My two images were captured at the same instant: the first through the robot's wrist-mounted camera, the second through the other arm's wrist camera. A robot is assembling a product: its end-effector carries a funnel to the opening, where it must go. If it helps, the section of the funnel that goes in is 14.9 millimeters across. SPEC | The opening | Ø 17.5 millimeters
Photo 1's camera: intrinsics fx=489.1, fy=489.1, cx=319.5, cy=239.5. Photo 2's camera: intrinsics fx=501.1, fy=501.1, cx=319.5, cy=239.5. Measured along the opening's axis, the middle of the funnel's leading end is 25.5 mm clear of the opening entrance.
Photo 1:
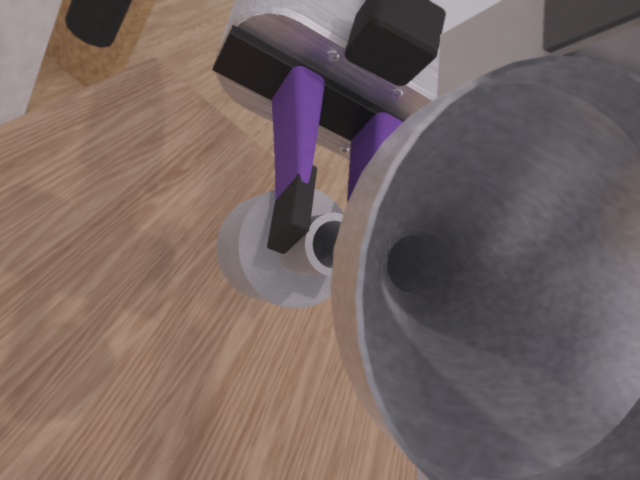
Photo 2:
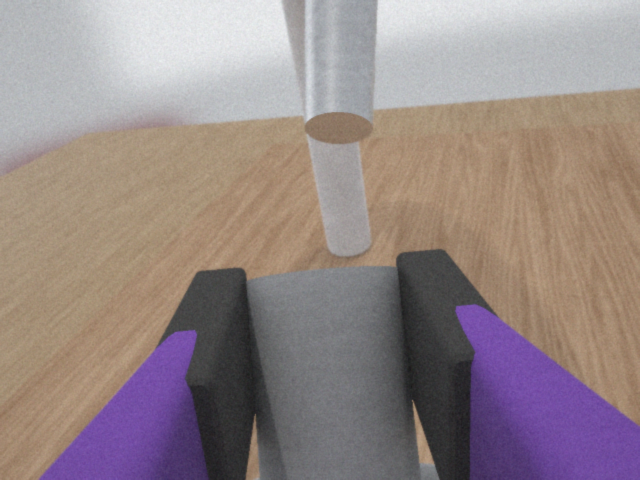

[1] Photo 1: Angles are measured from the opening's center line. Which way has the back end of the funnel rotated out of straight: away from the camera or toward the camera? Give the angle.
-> Toward the camera, 9°
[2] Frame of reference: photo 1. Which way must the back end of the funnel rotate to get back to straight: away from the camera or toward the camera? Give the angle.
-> Away from the camera, 9°
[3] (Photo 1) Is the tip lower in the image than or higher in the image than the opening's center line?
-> lower
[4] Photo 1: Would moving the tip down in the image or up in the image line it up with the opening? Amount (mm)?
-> up, 3.1 mm
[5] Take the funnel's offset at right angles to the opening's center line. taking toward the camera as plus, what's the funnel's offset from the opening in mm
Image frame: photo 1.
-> +6.9 mm
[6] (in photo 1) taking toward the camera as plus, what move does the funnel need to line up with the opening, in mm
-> -6.9 mm
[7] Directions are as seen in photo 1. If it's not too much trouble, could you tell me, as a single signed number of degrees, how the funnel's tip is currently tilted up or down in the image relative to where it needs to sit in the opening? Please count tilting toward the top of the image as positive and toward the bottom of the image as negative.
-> +3°
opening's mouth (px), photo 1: (334, 244)
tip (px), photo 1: (351, 253)
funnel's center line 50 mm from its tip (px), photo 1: (428, 266)
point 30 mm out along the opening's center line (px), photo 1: (377, 242)
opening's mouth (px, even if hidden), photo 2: (321, 275)
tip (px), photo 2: (338, 129)
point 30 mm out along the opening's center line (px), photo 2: (305, 93)
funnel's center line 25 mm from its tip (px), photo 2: (341, 7)
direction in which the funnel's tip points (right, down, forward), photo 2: [-0.03, 0.97, -0.25]
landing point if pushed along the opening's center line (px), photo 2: (353, 275)
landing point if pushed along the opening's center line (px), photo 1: (317, 253)
